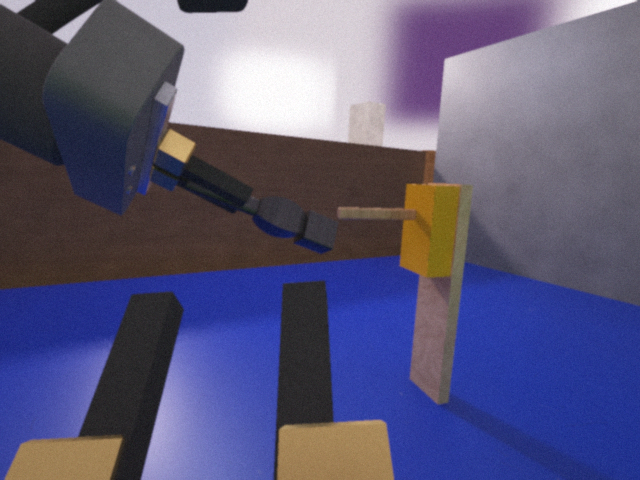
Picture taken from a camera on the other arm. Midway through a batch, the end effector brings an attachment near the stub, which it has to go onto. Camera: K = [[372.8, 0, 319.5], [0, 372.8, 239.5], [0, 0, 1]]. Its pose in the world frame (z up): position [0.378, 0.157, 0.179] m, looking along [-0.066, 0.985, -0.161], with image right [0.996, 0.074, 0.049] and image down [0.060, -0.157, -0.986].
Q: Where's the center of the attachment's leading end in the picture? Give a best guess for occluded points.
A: (329, 238)
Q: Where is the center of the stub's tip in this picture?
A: (338, 213)
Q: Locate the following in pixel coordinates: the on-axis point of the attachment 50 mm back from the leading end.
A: (261, 210)
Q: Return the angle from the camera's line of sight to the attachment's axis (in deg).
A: 65°
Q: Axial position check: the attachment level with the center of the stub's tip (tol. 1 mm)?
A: no
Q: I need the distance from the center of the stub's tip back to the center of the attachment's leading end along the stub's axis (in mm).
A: 15.2 mm
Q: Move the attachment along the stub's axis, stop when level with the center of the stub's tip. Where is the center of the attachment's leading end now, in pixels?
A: (350, 238)
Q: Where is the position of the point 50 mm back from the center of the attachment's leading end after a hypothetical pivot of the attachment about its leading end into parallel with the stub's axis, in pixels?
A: (254, 238)
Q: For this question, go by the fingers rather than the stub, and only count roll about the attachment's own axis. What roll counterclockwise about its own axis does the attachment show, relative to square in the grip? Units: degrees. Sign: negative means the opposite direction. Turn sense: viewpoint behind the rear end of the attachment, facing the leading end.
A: 3
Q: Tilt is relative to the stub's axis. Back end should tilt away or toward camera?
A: away
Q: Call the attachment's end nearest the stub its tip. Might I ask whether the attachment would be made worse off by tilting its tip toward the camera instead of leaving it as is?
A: No
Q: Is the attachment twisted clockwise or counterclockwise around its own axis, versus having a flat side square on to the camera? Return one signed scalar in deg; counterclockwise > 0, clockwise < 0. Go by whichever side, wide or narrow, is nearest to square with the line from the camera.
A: 24
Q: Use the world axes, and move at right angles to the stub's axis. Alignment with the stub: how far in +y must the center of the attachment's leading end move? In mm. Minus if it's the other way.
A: 22.2
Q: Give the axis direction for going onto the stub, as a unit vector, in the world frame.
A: [0.91, 0.41, 0.00]
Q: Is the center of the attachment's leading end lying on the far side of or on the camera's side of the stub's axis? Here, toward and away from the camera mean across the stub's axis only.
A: camera's side
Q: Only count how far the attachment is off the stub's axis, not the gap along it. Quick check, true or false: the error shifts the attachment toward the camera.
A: True
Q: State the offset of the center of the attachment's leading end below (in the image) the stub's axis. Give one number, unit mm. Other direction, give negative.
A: 17.5
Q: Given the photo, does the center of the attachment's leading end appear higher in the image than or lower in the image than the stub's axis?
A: lower
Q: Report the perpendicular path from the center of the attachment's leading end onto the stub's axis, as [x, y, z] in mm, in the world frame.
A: [-9.9, 22.2, 14.5]
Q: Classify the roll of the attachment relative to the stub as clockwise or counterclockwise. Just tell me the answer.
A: counterclockwise
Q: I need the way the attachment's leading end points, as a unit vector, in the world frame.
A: [0.84, 0.40, -0.36]
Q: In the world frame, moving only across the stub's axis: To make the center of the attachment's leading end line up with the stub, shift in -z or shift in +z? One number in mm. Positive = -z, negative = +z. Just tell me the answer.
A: -14.5
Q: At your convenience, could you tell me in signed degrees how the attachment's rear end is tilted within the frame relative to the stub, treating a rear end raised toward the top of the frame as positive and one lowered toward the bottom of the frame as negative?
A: +21°
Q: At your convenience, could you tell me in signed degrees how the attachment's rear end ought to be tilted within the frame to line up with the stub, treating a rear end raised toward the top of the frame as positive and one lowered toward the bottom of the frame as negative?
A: -21°
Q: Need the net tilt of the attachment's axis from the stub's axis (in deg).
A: 21°
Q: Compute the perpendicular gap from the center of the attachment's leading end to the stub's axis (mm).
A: 28.3 mm
